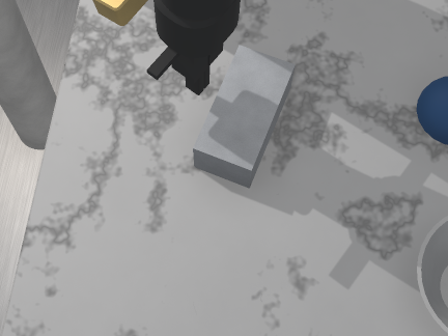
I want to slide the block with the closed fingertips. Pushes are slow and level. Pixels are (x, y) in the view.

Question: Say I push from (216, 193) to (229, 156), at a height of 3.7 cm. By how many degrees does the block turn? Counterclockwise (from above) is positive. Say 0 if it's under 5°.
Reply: 0
